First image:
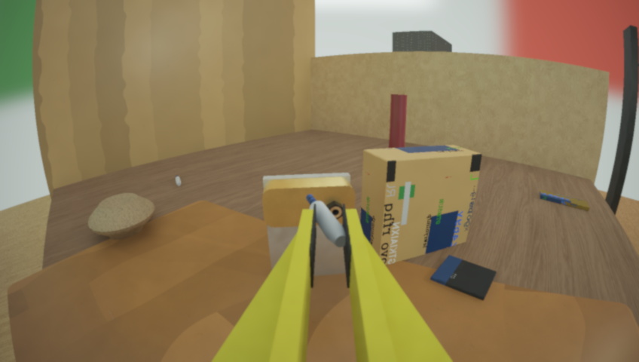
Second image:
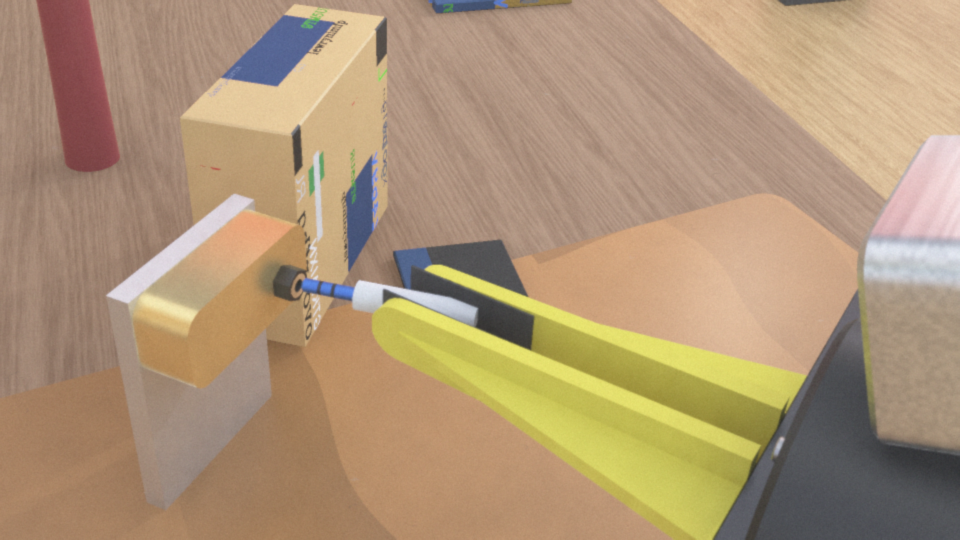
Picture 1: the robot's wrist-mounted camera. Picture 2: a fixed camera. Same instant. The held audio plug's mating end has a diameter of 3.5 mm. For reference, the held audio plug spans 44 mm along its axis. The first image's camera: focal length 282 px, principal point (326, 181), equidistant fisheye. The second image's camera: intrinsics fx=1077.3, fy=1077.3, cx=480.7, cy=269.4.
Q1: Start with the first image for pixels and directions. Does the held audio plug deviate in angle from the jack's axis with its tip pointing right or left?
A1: left
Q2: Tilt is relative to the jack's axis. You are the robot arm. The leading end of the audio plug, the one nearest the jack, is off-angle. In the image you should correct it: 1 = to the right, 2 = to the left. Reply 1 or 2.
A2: 1
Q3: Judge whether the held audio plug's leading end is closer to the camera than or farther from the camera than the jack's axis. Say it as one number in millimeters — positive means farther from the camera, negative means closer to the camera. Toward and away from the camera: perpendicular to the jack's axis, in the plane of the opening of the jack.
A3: -17.7
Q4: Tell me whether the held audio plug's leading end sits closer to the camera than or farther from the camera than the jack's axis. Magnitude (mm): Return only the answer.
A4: closer, 17.7 mm
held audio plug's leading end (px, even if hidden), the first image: (309, 197)
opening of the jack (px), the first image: (335, 212)
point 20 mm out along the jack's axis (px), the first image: (342, 229)
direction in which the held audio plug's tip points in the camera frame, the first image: [-0.31, -0.30, 0.90]
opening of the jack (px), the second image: (298, 285)
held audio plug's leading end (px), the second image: (303, 284)
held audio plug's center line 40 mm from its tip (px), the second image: (460, 315)
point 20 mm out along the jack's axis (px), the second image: (364, 307)
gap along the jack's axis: 11.6 mm
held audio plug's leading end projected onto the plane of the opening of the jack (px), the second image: (263, 271)
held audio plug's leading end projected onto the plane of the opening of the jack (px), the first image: (307, 188)
